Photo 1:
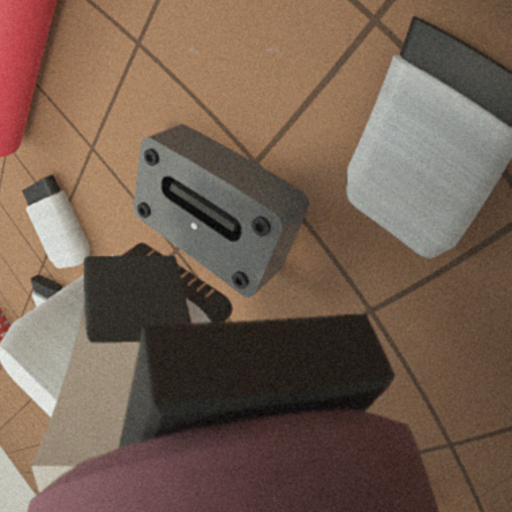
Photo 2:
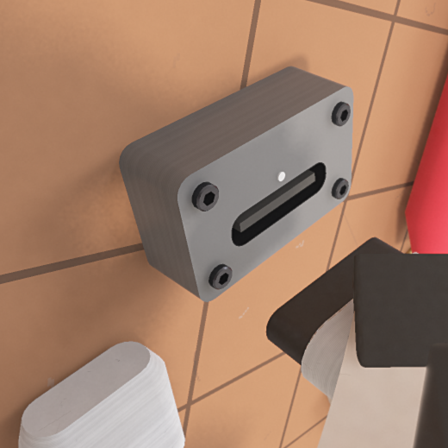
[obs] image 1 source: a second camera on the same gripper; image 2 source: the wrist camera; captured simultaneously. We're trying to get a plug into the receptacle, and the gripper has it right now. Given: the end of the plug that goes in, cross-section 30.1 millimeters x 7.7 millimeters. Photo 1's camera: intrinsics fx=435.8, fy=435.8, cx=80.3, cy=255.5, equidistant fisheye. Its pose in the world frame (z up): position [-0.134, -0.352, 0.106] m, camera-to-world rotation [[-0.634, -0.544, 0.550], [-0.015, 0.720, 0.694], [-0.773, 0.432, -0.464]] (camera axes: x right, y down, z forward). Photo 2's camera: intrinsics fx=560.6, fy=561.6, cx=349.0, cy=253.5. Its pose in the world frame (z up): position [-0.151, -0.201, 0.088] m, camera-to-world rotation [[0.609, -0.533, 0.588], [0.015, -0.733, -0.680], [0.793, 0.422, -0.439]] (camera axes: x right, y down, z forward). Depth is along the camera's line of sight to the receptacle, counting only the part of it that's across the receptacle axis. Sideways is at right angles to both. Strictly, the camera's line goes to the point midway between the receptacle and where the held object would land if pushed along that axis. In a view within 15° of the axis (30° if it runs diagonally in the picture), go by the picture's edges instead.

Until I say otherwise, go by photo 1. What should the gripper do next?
Swing the plug's back end 4 degrees toward the top of the picture and 2 degrees to the far side, pivoting on its tip. Shift the plug 13.3 mm toward the top of the picture and 6.5 mm to the far side. Then guide it straight in.

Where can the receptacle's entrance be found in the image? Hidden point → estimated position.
[199, 207]

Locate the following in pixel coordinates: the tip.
[182, 279]

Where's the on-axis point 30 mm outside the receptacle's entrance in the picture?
[125, 251]

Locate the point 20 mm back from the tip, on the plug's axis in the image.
[127, 325]

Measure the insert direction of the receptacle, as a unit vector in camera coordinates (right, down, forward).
[0.77, -0.43, 0.46]

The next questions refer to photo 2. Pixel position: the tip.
[326, 285]

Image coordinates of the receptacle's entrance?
[282, 202]

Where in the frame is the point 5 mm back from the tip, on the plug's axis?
[346, 299]

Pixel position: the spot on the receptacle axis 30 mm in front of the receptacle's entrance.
[394, 260]

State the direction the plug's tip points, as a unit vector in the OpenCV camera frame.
[-0.74, -0.46, 0.48]

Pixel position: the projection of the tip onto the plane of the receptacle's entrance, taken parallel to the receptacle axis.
[232, 231]

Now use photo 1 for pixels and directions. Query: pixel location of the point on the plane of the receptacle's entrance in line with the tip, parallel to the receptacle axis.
[238, 237]

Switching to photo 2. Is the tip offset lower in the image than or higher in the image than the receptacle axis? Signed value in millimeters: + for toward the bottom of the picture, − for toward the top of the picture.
10.5

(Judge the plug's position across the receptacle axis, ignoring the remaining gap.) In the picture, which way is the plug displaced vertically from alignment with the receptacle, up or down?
Down

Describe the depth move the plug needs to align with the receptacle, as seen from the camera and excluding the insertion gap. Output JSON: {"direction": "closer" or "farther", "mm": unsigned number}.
{"direction": "farther", "mm": 10.5}
